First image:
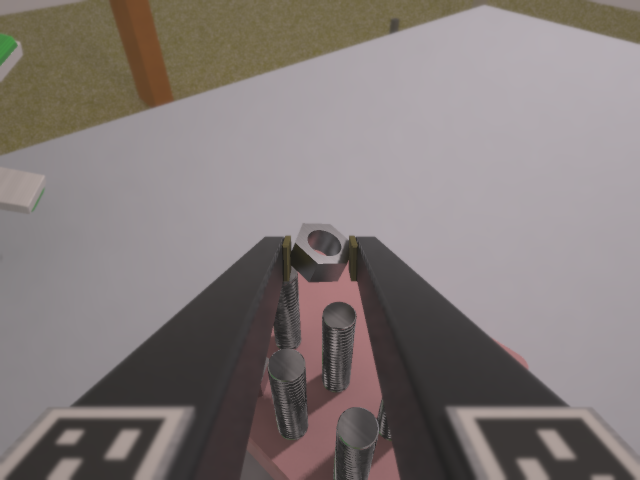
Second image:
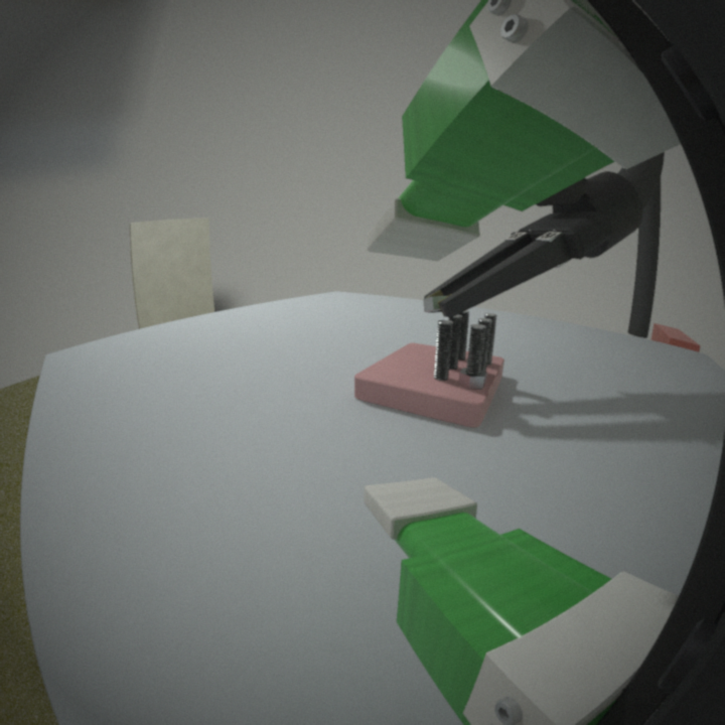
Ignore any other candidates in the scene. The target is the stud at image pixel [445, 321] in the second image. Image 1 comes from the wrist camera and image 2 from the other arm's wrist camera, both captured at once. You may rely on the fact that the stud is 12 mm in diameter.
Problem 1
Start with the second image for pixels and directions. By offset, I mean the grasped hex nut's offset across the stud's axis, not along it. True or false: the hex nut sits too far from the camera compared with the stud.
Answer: True
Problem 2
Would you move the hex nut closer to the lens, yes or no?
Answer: Yes
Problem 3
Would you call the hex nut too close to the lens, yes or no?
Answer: No
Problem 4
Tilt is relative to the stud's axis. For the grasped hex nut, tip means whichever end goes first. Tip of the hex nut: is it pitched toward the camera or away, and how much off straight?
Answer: Toward, 16°
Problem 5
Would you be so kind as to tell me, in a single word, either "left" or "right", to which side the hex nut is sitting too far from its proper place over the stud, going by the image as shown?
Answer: left
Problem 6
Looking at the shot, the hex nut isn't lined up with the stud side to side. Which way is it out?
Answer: Left
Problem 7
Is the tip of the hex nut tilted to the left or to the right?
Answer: The tip is tilted to the right.
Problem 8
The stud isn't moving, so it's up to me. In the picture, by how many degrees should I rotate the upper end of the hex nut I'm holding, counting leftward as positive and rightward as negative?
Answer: -8°
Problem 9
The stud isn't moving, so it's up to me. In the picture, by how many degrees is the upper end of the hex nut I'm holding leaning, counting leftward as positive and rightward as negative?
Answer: 8°
